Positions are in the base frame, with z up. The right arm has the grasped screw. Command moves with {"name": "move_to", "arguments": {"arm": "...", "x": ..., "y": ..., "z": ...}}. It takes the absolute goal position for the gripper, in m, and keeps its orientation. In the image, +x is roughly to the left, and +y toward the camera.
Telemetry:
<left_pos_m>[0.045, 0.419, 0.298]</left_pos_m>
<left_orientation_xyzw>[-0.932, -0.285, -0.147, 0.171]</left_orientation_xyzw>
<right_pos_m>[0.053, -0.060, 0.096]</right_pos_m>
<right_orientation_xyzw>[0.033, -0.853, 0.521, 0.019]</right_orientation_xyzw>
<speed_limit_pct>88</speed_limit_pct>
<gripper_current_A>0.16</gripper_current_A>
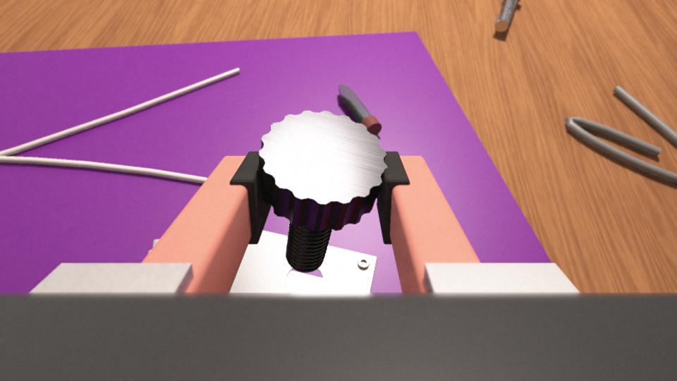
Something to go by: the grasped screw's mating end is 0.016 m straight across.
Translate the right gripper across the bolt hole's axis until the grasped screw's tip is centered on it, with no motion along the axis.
{"name": "move_to", "arguments": {"arm": "right", "x": 0.053, "y": -0.059, "z": 0.096}}
